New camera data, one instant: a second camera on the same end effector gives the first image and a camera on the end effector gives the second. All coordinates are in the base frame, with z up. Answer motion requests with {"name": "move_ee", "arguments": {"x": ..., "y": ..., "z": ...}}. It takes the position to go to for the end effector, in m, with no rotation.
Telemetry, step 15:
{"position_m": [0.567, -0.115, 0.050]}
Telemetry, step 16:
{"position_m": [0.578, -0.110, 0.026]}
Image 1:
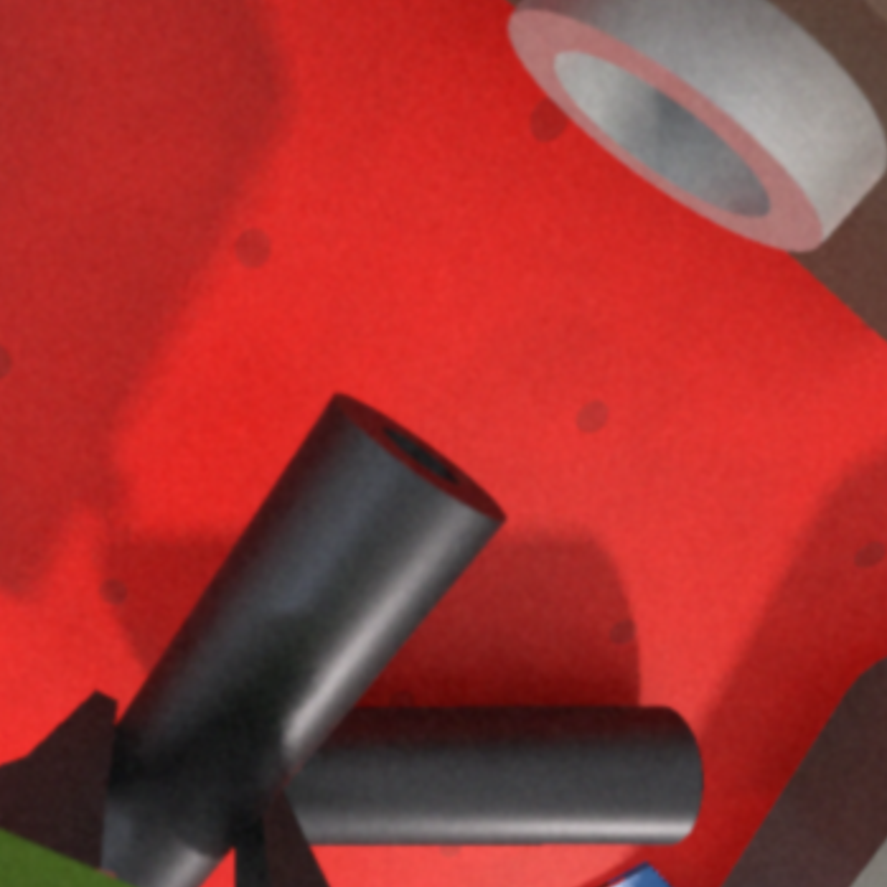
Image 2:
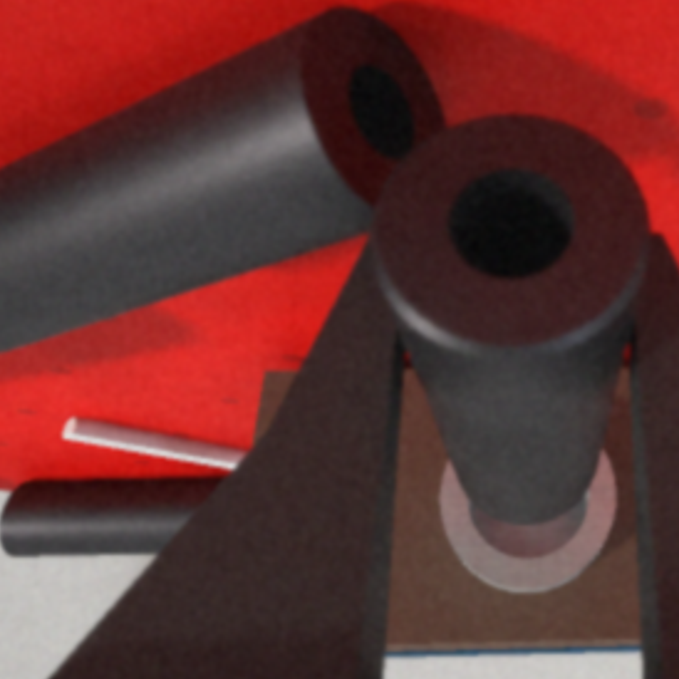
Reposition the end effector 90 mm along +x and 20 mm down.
{"name": "move_ee", "arguments": {"x": 0.668, "y": -0.110, "z": 0.006}}

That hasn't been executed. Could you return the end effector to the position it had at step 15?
{"name": "move_ee", "arguments": {"x": 0.567, "y": -0.115, "z": 0.050}}
